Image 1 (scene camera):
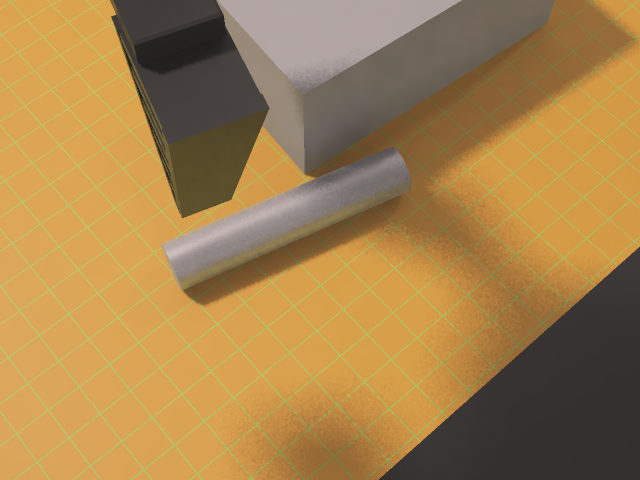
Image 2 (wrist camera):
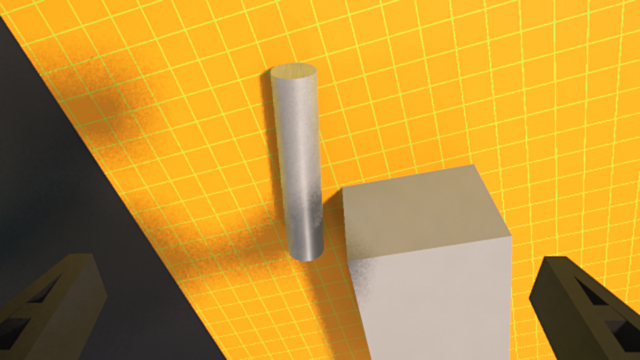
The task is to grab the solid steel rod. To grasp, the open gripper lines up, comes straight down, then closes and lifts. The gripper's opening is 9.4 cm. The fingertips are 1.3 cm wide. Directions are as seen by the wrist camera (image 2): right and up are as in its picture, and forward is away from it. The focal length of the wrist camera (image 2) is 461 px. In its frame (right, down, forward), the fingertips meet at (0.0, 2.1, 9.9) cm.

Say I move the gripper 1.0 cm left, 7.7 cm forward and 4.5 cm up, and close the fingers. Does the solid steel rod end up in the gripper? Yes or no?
No
